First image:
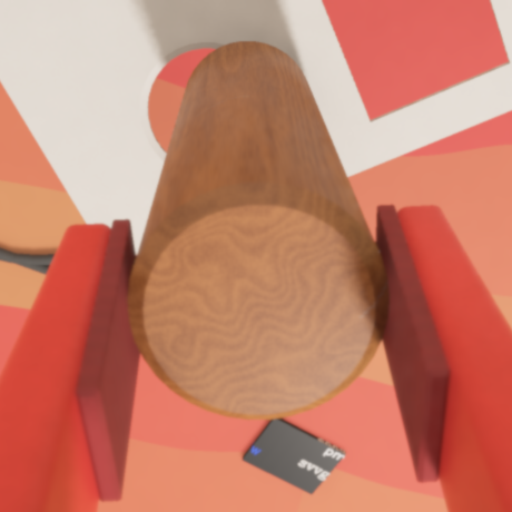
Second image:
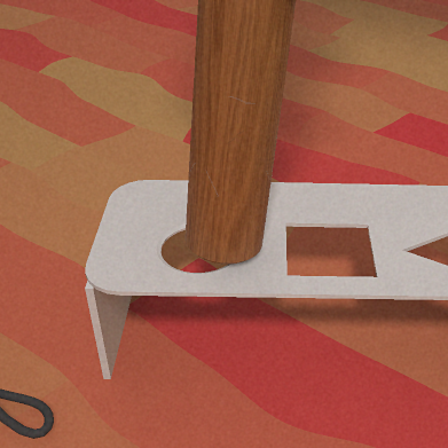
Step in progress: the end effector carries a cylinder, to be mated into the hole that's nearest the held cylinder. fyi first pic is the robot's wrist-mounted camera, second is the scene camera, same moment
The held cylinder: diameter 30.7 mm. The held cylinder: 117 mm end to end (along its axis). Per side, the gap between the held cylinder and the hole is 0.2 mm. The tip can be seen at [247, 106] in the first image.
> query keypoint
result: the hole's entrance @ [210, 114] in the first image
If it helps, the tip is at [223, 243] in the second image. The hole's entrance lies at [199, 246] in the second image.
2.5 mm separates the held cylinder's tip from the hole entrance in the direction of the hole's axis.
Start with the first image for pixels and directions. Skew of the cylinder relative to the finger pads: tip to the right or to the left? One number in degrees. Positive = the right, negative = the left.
0.0
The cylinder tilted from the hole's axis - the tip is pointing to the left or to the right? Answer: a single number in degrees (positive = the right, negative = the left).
-2.9
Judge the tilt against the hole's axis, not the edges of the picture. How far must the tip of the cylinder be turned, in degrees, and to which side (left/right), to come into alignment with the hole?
2.9 degrees, right
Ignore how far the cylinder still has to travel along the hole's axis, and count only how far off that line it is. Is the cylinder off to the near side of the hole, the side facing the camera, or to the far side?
near
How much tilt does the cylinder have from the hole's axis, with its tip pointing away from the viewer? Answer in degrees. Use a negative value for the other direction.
5.7
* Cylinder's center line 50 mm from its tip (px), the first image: [251, 162]
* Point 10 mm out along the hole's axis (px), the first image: [205, 127]
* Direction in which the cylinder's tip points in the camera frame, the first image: [-0.04, -0.43, 0.90]
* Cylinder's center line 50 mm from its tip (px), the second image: [234, 129]
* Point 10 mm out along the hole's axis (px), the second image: [198, 226]
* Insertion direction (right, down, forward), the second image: [-0.03, 0.78, 0.63]
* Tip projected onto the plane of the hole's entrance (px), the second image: [223, 248]
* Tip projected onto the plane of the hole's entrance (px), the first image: [248, 103]
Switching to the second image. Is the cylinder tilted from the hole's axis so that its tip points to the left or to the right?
Left
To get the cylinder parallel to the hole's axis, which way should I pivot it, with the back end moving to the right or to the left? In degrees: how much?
Left, 6.1°
